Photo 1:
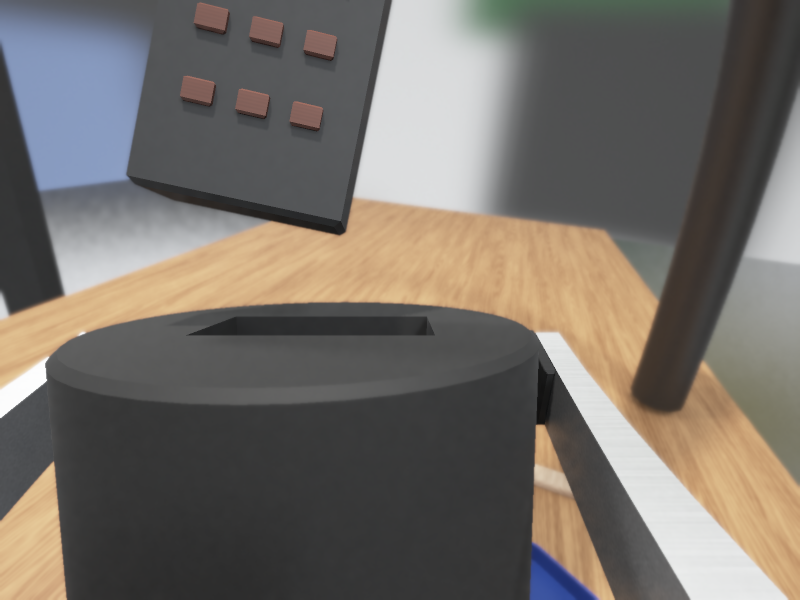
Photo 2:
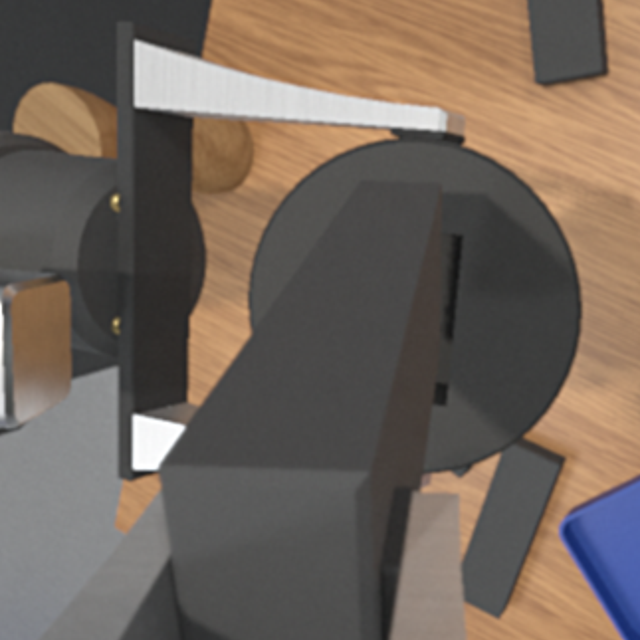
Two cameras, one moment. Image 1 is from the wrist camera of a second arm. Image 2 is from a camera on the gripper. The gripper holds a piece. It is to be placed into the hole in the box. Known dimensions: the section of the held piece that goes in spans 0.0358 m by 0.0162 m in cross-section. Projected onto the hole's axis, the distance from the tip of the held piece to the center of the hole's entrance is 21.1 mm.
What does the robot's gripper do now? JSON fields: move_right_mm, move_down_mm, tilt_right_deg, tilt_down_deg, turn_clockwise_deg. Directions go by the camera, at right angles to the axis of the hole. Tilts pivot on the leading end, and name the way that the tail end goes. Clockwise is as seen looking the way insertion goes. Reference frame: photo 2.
{"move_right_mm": -1.8, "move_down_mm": 13.5, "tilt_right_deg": -3, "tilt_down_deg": -12, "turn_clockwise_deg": 4}
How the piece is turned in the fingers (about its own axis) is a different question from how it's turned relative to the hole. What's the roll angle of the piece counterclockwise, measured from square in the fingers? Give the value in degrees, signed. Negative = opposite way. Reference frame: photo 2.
0.0
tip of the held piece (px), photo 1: (248, 212)
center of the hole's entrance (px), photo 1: (322, 324)
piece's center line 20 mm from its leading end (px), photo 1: (268, 106)
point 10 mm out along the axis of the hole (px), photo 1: (321, 272)
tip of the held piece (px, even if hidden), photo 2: (402, 267)
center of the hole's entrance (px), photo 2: (409, 318)
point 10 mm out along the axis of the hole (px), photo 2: (403, 323)
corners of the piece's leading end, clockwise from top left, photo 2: (367, 184), (436, 187), (435, 343), (371, 341)
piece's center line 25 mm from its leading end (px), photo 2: (390, 305)
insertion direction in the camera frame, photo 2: [0.08, -0.24, 0.97]
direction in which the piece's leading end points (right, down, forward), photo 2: [0.02, -0.44, 0.90]
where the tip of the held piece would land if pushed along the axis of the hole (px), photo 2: (416, 260)
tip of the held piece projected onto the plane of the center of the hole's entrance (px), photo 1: (252, 324)
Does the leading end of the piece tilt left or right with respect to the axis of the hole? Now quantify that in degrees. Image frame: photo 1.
12.3° left
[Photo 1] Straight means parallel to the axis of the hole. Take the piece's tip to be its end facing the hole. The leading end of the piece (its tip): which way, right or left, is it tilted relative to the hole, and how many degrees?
Left, 12.3°
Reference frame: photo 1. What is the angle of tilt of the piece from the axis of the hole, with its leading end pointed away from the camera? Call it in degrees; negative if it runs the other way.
-1.4
